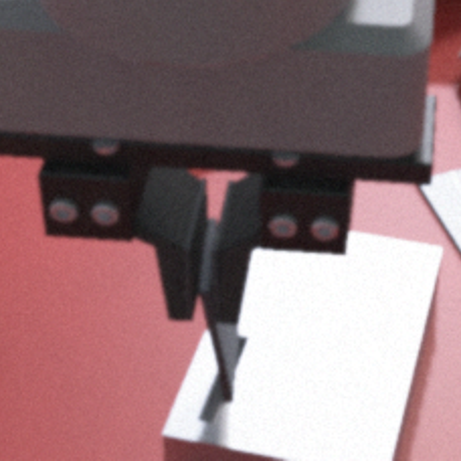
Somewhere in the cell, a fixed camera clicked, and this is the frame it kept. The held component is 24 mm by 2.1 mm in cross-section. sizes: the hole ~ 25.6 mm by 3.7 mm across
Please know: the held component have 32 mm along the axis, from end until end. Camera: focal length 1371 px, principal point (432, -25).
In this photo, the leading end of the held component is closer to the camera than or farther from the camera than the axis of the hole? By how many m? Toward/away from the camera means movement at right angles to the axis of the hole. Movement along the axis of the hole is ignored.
closer, 0.0035 m
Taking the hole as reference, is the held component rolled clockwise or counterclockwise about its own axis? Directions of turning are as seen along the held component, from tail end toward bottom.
counterclockwise
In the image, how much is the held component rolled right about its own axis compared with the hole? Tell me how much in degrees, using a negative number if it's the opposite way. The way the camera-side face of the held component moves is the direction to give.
14
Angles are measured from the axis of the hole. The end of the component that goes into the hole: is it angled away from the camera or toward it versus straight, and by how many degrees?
Toward the camera, 4°
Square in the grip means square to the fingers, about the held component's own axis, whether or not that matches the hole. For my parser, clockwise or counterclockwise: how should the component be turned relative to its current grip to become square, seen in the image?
clockwise
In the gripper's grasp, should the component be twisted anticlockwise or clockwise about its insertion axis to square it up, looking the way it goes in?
Clockwise
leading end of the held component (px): (232, 363)
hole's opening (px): (224, 376)
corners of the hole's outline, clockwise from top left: (232, 334), (248, 337), (214, 422), (198, 419)
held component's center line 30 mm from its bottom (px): (209, 260)
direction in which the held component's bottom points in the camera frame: [0.10, 0.87, 0.48]
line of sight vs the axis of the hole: 42 degrees
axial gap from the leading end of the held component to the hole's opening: 0.0081 m
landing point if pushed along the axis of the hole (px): (233, 388)
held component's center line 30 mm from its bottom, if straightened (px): (231, 264)
